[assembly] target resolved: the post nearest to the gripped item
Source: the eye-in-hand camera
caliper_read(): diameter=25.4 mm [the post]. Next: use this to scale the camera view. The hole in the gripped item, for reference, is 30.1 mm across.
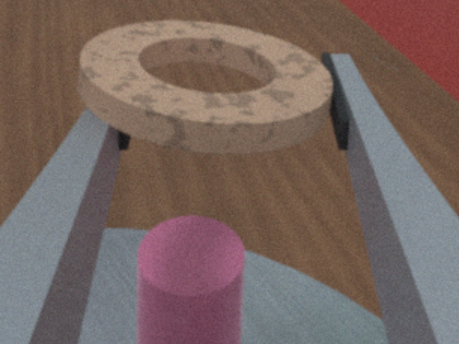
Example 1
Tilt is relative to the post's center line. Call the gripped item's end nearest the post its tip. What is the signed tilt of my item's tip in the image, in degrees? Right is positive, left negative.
-5.3°

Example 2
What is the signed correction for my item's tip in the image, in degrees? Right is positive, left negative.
5.3°

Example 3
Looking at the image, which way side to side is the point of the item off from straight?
Left

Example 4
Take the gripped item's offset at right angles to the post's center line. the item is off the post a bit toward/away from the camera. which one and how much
toward, 1.8 mm

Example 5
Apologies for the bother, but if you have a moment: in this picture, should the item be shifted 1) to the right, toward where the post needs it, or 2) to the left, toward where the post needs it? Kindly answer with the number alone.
2

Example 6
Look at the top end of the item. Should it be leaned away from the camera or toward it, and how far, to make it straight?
Toward the camera, 4.8 degrees

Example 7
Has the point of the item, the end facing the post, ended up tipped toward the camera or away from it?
Toward the camera

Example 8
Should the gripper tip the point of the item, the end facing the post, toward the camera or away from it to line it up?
Away from it
